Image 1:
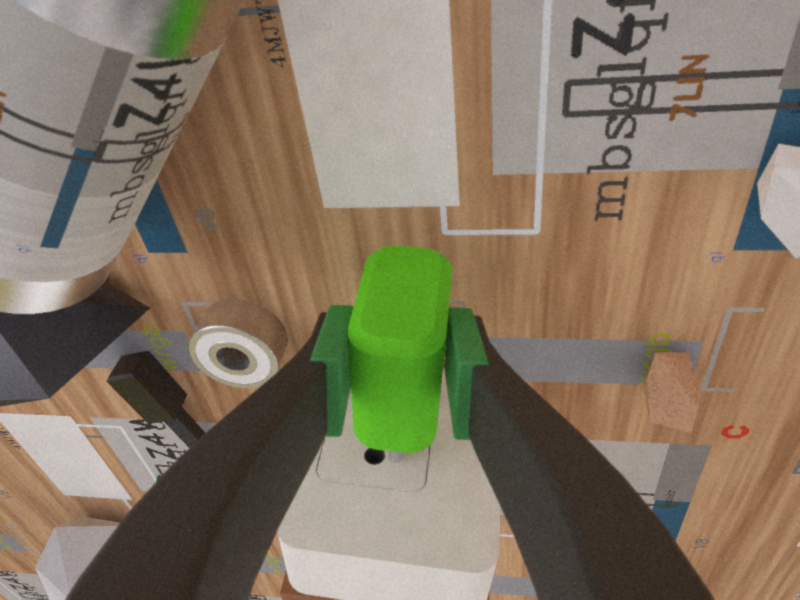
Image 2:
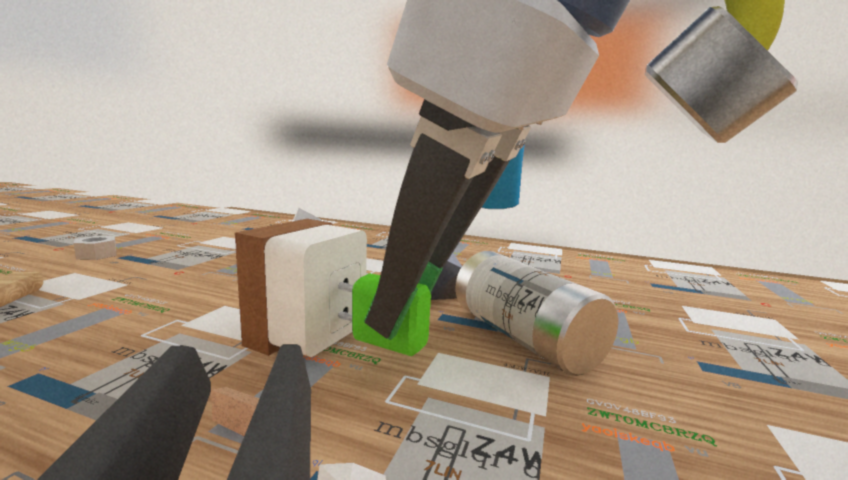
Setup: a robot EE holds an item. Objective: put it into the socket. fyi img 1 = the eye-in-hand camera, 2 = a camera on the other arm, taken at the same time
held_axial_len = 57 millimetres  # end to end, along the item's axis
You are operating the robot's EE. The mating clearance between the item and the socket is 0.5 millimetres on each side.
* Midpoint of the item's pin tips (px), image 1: (399, 430)
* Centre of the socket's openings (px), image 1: (379, 428)
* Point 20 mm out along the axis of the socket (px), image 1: (379, 386)
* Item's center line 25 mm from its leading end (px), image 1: (401, 376)
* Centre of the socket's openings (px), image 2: (345, 297)
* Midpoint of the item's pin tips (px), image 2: (339, 300)
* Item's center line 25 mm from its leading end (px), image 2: (374, 309)
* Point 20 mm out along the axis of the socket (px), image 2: (372, 303)
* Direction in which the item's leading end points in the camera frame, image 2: [-0.89, -0.15, 0.43]
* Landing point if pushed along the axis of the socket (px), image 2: (339, 300)
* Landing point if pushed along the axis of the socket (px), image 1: (399, 430)
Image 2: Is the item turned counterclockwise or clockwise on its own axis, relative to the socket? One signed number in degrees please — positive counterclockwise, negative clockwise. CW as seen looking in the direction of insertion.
0
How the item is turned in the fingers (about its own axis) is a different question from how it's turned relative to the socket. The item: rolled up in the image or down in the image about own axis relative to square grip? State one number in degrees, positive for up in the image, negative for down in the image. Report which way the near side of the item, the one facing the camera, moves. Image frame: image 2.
6
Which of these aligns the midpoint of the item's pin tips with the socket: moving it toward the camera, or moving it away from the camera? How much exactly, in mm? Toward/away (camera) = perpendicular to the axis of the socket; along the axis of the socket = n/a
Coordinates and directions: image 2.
5.4 mm away
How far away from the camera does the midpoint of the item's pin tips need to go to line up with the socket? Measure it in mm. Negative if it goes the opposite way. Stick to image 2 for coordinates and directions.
5.4
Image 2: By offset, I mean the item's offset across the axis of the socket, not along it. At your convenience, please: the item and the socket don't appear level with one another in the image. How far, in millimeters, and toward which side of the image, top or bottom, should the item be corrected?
Toward the top, 2.7 mm
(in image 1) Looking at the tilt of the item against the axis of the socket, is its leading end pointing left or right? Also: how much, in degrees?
0°
